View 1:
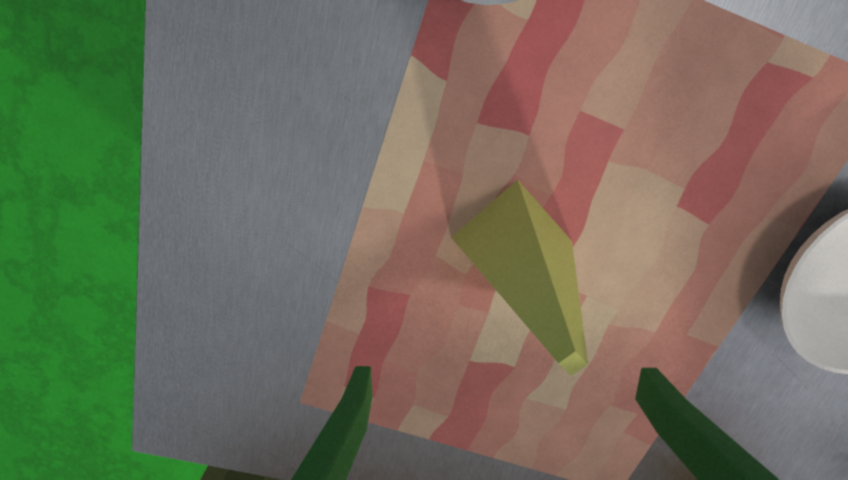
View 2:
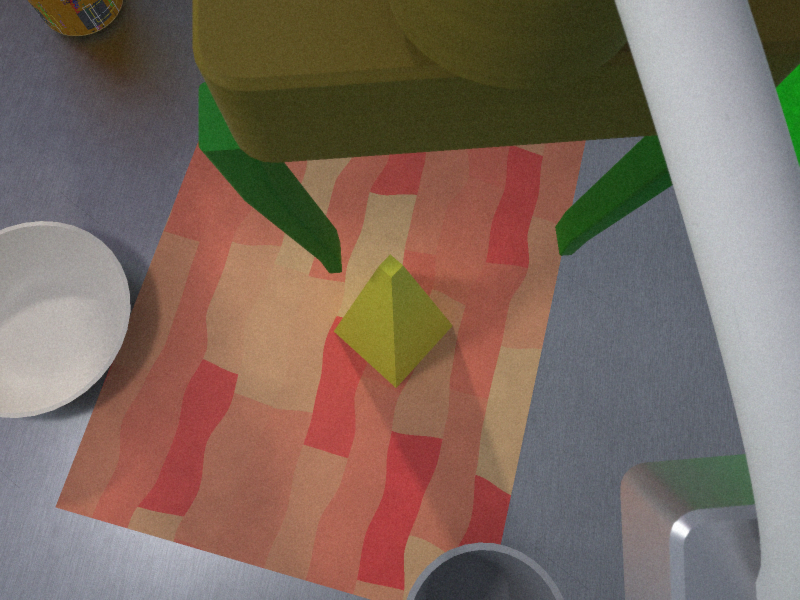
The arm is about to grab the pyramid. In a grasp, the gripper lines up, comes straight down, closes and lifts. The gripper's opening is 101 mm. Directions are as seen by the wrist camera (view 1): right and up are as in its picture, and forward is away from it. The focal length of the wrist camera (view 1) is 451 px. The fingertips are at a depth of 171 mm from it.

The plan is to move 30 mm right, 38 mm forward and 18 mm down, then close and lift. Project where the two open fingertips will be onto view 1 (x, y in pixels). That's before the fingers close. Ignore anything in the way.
[445, 395] and [662, 396]

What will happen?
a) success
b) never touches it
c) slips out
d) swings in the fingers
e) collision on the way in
b

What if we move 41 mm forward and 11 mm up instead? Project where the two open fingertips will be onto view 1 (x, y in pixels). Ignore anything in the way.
[381, 331] and [596, 332]

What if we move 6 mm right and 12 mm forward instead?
[389, 373] and [637, 374]

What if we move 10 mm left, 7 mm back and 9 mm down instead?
[343, 413] and [620, 414]
